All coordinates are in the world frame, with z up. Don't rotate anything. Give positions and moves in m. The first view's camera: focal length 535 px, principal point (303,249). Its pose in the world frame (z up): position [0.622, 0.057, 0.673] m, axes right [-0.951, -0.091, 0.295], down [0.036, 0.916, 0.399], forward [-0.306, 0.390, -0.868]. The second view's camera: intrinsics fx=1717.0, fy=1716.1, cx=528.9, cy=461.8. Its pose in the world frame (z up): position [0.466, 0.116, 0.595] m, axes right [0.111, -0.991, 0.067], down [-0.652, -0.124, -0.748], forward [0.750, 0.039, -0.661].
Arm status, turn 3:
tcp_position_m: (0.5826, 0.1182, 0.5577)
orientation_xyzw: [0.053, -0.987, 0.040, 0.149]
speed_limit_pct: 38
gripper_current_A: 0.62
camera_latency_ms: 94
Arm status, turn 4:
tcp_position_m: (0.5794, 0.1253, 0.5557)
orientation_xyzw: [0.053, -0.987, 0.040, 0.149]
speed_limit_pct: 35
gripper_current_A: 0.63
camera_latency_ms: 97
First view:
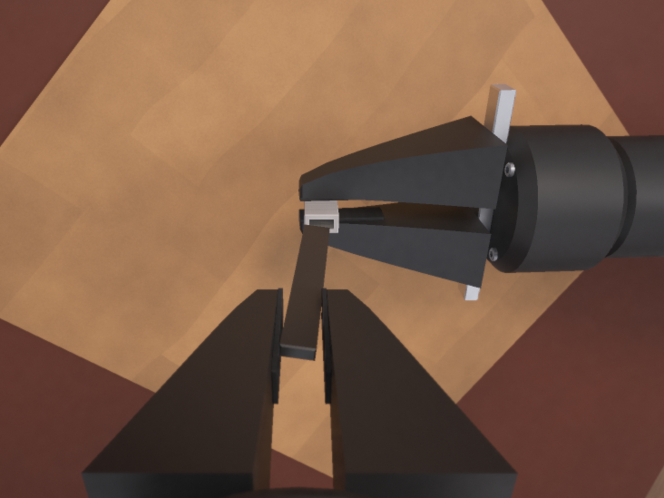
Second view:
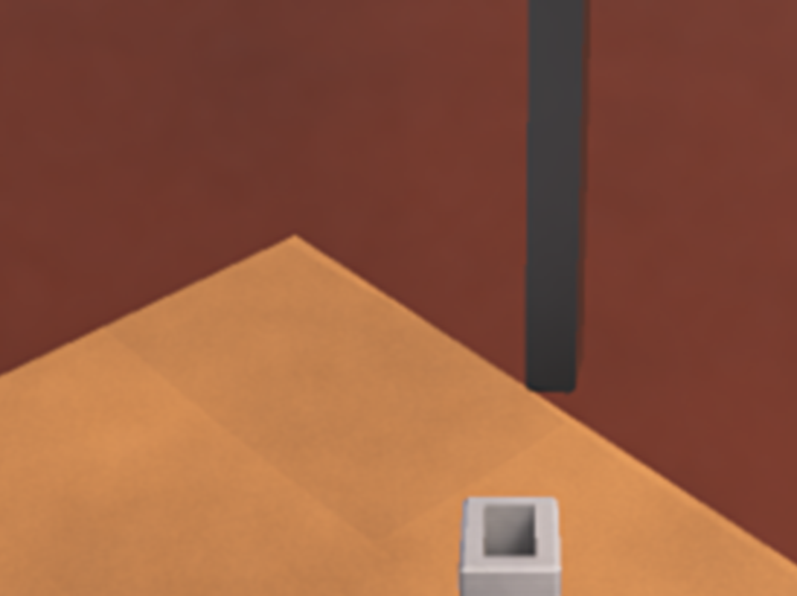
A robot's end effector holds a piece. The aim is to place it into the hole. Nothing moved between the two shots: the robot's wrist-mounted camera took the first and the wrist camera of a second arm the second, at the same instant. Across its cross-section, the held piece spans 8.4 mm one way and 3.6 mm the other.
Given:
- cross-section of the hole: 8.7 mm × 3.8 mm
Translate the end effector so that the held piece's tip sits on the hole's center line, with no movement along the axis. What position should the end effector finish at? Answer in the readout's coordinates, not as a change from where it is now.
(0.5772, 0.1284, 0.5560)
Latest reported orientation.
[0.053, -0.987, 0.040, 0.149]
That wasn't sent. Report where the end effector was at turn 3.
(0.5826, 0.1182, 0.5577)
